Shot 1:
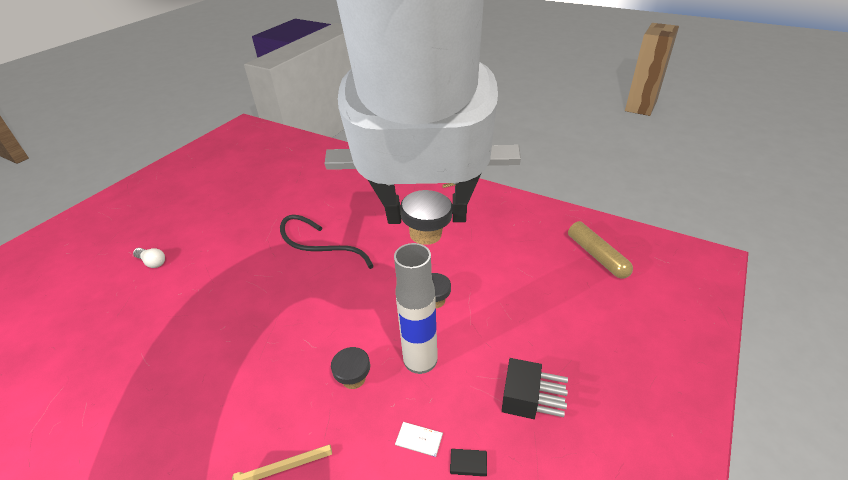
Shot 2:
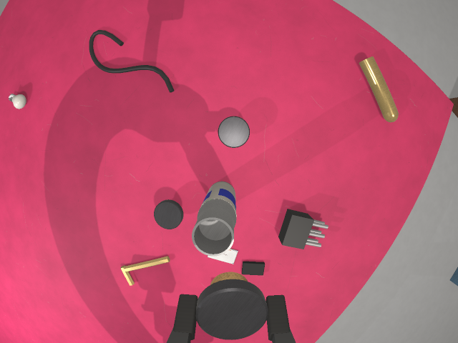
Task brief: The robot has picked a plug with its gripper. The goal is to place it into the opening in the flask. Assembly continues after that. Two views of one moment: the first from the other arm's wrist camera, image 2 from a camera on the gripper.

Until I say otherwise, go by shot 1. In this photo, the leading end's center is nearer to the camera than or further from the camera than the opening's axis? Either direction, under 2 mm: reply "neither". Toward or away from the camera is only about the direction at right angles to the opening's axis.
nearer
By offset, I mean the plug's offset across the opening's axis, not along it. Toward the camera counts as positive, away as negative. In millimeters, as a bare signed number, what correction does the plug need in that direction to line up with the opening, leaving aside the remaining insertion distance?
-16.8
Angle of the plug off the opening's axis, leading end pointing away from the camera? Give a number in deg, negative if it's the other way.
1
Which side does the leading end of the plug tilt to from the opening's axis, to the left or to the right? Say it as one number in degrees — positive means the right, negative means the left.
-4
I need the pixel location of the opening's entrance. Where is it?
[412, 255]
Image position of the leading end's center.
[425, 234]
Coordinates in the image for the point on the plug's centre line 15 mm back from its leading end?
[426, 216]
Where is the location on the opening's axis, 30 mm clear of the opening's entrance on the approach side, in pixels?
[409, 223]
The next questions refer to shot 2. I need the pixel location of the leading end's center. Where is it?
[229, 288]
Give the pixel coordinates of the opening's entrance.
[212, 237]
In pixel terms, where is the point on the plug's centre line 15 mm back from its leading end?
[231, 305]
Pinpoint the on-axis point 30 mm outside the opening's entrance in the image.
[208, 258]
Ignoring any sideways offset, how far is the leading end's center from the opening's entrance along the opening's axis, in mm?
33.8 mm
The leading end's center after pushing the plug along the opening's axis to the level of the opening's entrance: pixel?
[230, 259]
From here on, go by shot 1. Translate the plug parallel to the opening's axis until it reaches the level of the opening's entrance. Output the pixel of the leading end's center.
[427, 270]
